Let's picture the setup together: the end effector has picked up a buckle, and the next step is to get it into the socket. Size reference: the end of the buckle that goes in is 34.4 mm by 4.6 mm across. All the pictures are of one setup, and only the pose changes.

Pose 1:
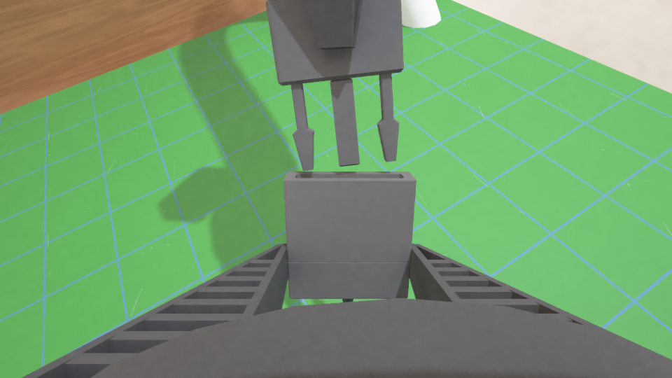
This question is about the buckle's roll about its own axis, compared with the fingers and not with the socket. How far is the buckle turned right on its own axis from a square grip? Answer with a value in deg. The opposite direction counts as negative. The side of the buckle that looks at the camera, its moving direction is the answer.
+22.6
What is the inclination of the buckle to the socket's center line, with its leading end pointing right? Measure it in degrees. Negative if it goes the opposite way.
+6.1
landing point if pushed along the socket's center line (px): (349, 173)

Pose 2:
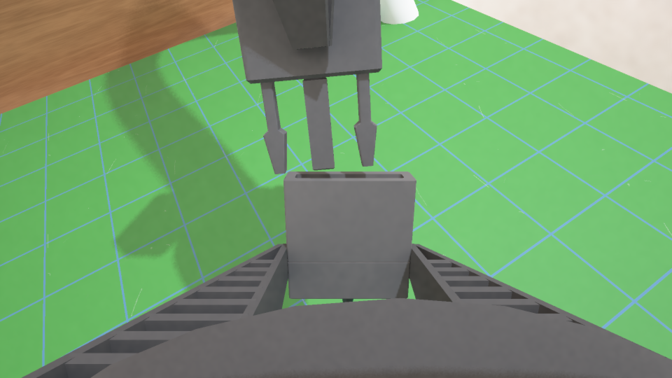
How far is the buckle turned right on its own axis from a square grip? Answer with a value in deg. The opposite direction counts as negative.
+17.1
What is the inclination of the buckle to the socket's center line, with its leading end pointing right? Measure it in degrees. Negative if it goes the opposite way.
+4.8
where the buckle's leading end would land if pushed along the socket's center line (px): (324, 178)

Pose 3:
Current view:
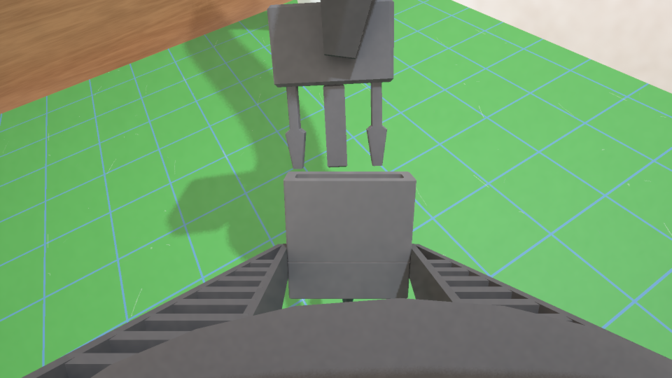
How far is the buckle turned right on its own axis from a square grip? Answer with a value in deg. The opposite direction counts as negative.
0.0
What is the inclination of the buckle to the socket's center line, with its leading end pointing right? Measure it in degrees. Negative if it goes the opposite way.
+2.6
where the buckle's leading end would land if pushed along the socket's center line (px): (337, 170)

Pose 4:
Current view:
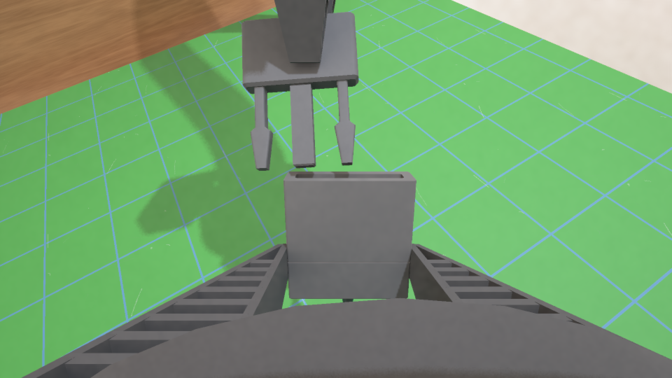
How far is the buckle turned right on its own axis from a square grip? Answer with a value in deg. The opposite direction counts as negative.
+0.9
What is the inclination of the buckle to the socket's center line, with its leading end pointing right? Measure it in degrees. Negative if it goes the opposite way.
+2.4
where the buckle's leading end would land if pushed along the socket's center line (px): (305, 176)

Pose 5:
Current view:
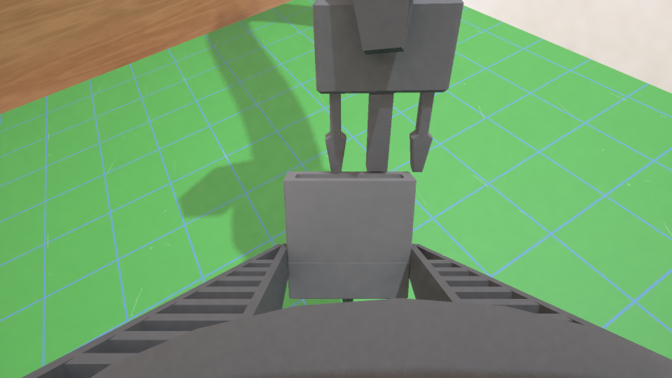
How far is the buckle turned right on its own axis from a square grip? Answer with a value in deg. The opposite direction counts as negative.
+21.0
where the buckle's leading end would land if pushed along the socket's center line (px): (376, 172)

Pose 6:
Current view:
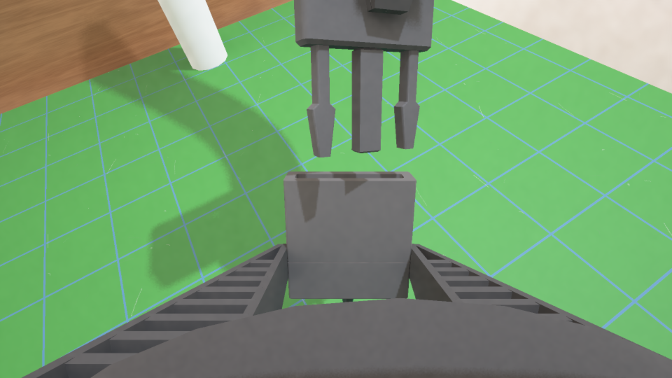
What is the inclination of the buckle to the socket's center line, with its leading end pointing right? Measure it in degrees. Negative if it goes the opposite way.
+0.6
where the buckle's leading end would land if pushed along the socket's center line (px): (365, 185)

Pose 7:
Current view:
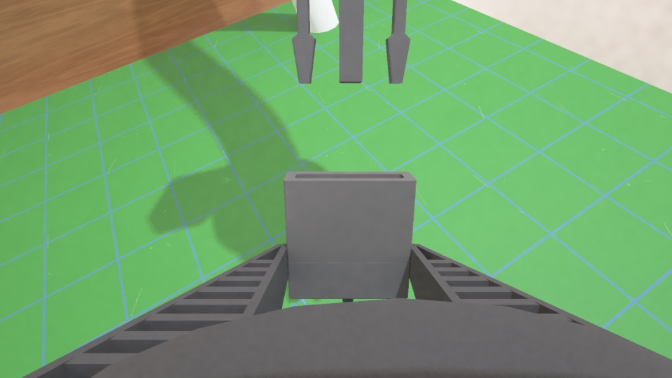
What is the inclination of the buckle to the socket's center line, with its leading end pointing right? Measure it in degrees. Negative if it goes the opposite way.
0.0
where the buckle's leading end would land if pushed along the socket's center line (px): (349, 175)

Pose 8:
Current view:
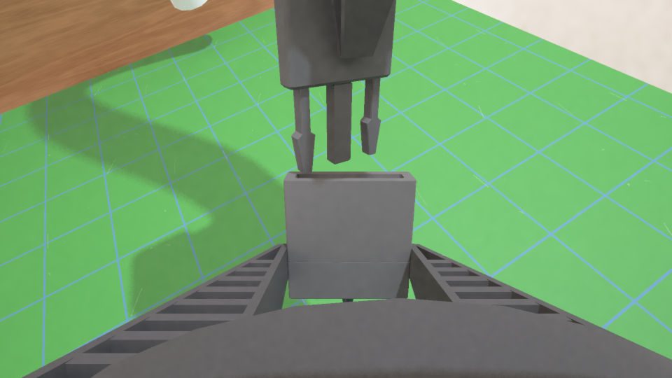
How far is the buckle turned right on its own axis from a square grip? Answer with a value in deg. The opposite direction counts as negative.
+10.2
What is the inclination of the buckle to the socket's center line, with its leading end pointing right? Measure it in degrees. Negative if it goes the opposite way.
-0.4
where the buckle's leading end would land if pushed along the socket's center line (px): (338, 169)
